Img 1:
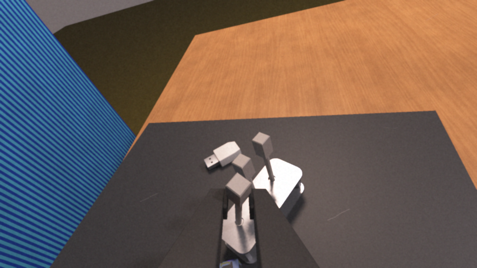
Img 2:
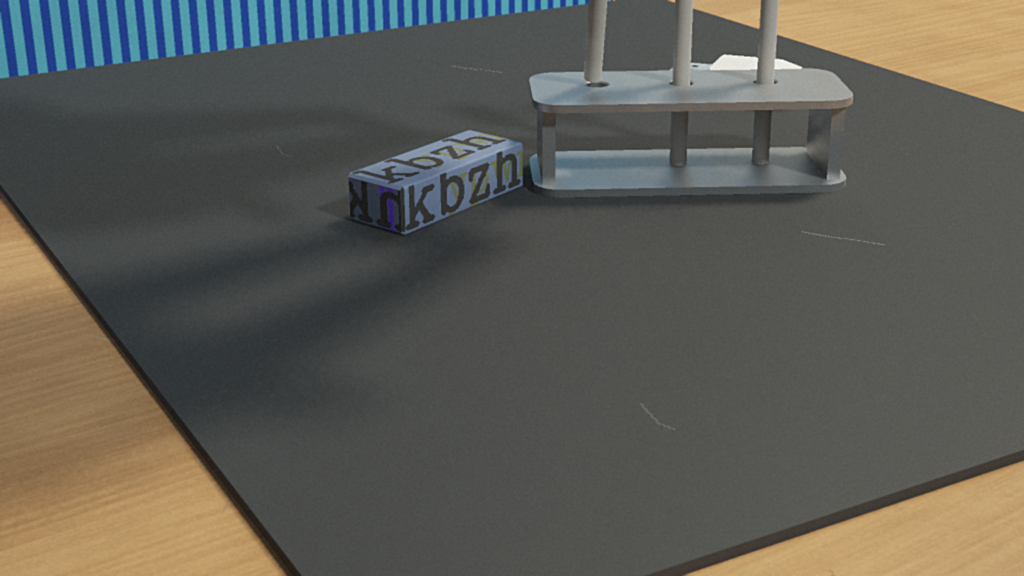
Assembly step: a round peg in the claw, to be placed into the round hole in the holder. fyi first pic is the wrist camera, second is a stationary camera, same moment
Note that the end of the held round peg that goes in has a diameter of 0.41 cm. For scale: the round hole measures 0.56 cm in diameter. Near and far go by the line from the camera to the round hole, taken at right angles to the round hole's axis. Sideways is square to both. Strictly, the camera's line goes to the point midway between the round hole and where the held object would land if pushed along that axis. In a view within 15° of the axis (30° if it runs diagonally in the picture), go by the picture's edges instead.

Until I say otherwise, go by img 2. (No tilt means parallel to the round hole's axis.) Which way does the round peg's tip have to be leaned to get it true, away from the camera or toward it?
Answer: Toward

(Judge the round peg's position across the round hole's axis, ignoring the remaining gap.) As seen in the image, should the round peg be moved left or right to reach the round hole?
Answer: Right

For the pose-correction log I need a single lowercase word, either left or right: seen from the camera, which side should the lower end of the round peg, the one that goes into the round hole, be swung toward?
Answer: right

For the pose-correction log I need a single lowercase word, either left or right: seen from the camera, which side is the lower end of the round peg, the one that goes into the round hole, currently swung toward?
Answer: left

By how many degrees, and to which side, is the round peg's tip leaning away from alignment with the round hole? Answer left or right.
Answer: 3 degrees, left
